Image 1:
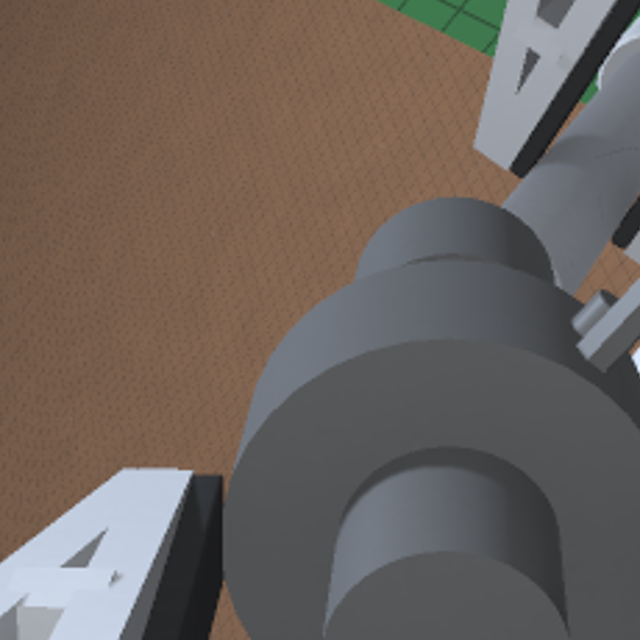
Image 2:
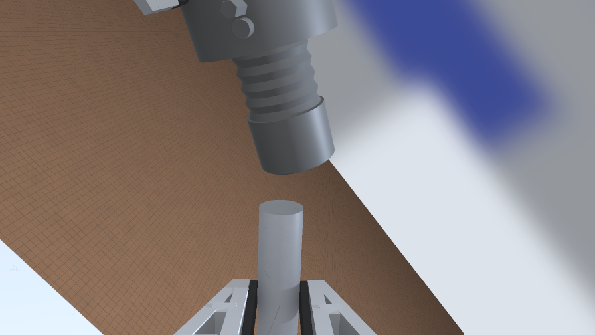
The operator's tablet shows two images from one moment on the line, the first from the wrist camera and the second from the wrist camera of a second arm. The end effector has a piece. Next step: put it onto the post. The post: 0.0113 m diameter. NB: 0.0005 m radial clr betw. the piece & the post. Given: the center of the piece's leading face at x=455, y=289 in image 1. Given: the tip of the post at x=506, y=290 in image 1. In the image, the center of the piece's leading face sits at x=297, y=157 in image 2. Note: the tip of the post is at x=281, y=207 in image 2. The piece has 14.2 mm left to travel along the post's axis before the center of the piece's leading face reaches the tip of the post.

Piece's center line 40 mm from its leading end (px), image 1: x=448, y=567
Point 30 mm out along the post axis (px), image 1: x=389, y=449
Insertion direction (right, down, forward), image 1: [0.32, -0.25, 0.92]
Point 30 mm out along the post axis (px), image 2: x=285, y=86
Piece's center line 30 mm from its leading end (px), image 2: x=262, y=22
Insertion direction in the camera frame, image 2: [-0.04, 0.97, 0.23]
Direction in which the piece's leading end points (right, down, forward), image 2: [0.23, 0.89, 0.40]
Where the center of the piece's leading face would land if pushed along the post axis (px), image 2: x=295, y=215
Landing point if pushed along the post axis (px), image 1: x=505, y=226
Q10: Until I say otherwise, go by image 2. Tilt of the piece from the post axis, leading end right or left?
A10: Right
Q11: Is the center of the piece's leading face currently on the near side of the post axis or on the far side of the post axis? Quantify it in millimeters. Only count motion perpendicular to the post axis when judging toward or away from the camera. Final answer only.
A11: Near side, 5.5 mm
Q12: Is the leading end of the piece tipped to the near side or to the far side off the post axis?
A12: Far side
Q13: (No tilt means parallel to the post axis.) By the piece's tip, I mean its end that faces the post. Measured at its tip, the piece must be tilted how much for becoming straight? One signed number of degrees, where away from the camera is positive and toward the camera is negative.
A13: -11°
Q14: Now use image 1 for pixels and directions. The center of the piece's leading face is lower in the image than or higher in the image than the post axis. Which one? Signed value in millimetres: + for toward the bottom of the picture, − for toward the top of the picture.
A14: -6.6
